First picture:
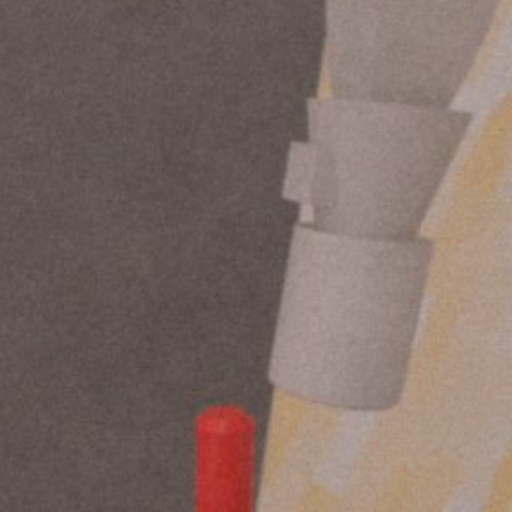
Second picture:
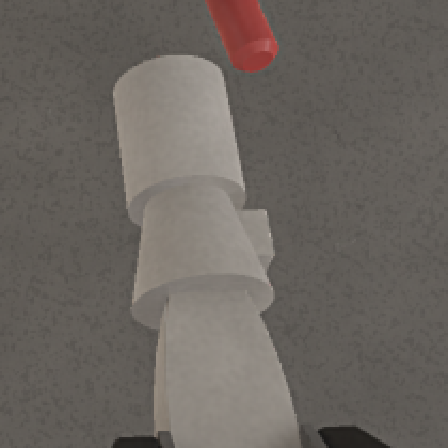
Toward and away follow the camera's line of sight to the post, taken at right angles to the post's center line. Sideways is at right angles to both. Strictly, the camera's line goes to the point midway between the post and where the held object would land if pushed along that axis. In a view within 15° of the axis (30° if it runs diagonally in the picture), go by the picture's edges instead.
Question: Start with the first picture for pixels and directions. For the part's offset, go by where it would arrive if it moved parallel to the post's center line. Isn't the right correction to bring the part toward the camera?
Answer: Yes
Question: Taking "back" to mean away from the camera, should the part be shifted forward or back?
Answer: forward
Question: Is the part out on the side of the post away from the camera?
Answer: Yes
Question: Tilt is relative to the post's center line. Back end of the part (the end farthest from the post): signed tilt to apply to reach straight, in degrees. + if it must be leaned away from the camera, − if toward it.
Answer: -6°
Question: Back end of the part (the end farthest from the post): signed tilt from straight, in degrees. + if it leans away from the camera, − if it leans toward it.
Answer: 6°
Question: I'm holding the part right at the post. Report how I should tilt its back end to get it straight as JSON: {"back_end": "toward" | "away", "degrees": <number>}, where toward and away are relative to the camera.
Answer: {"back_end": "toward", "degrees": 6}
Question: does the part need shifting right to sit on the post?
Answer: no
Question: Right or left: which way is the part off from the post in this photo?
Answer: It's off to the right.
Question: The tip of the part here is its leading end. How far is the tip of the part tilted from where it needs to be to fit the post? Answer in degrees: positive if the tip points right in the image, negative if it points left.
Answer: -7°
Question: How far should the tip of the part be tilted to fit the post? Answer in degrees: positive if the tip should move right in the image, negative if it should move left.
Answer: +7°
